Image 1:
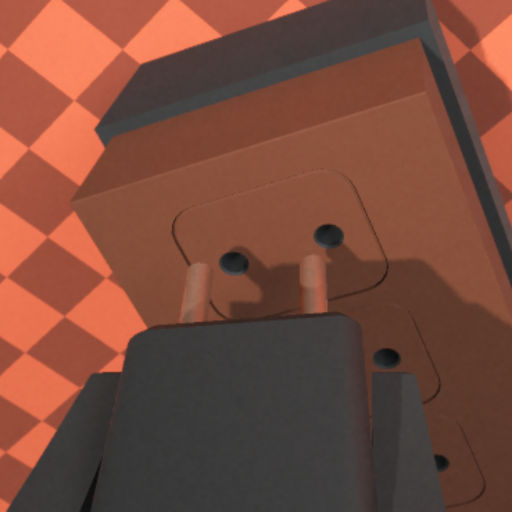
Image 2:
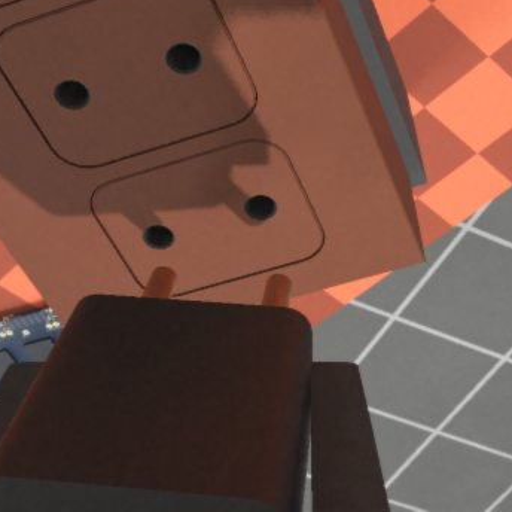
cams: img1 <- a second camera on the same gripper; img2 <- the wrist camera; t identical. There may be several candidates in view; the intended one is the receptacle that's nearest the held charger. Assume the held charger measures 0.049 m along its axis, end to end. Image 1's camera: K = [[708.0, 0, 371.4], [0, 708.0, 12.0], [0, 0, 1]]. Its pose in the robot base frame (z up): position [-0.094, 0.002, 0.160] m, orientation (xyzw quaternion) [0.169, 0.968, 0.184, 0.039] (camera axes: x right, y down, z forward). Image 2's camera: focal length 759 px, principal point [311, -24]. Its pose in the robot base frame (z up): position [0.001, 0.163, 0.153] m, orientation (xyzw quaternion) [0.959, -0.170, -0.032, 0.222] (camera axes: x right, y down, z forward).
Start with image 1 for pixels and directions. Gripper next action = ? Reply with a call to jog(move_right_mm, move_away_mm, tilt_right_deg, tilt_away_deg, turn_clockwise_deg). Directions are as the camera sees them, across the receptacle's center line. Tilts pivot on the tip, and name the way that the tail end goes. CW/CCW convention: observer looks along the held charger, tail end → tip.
jog(3.6, 3.4, -8, -8, -20)
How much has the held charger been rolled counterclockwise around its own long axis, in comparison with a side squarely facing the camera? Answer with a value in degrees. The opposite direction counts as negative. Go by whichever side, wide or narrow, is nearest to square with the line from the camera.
7
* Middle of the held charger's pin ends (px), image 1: [257, 264]
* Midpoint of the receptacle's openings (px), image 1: [281, 250]
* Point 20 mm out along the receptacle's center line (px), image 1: [264, 336]
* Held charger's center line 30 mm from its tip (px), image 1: [246, 446]
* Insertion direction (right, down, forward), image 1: [0.01, -0.37, 0.93]
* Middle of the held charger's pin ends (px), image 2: [222, 279]
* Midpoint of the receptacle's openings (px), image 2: [209, 222]
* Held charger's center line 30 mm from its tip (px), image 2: [173, 436]
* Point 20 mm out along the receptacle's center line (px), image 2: [194, 321]
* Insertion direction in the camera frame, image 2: [-0.01, -0.44, 0.90]
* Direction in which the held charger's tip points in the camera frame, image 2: [0.09, -0.28, 0.96]
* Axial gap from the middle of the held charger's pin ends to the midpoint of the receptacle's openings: 9 mm
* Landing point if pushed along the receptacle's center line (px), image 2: [226, 240]
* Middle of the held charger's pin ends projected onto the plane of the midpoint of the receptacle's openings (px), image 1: [264, 232]
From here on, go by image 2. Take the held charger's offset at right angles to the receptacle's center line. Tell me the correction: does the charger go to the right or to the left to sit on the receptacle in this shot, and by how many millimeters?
To the left, 3 millimeters
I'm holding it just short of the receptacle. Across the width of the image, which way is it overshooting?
To the right.
